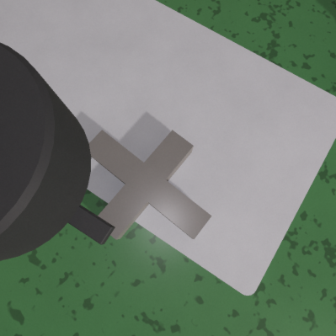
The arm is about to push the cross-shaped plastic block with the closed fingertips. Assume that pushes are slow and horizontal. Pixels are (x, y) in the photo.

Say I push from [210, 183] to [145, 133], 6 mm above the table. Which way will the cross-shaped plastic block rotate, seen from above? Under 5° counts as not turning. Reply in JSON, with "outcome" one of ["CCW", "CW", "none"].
{"outcome": "CCW"}
